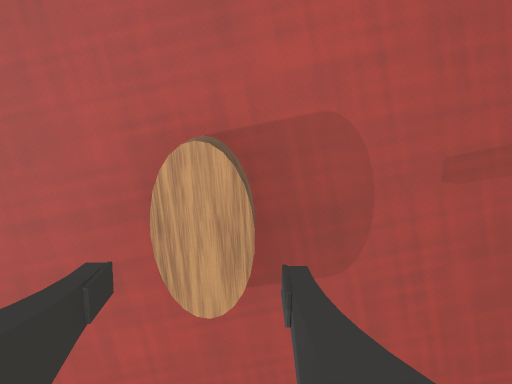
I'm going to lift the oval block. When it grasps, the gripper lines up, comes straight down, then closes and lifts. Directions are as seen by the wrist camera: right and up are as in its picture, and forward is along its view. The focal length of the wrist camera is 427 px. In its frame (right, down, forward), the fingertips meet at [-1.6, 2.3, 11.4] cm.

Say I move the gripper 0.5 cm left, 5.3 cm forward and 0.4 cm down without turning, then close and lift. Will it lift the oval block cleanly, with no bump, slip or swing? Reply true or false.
true

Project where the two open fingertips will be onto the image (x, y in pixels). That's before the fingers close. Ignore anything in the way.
[146, 259] and [261, 261]

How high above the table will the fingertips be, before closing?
0.3 cm

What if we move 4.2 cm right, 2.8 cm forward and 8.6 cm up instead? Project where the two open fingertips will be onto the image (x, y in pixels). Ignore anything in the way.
[266, 1] and [401, 3]

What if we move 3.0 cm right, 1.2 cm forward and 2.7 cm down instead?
[229, 359] and [380, 361]

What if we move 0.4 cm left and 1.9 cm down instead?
[97, 348] and [266, 351]

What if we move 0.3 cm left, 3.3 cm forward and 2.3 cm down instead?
[137, 325] and [267, 327]
